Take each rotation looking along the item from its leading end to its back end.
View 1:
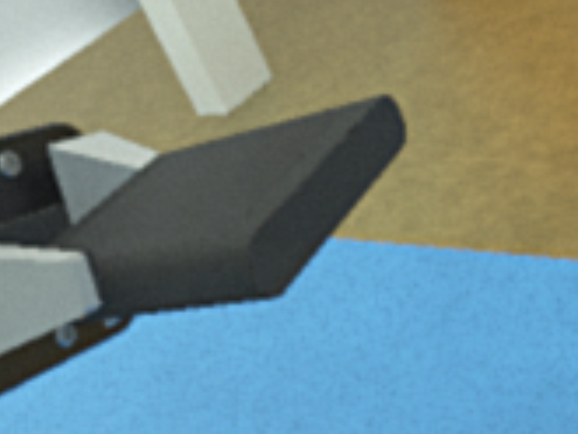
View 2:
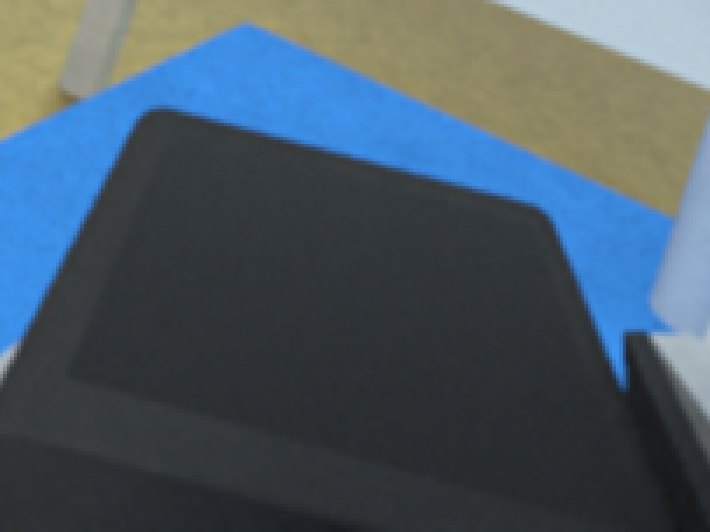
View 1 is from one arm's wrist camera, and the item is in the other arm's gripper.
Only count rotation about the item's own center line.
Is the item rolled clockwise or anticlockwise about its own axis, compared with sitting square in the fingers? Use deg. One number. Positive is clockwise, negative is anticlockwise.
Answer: -15
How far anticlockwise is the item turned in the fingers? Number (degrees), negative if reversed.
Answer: +15
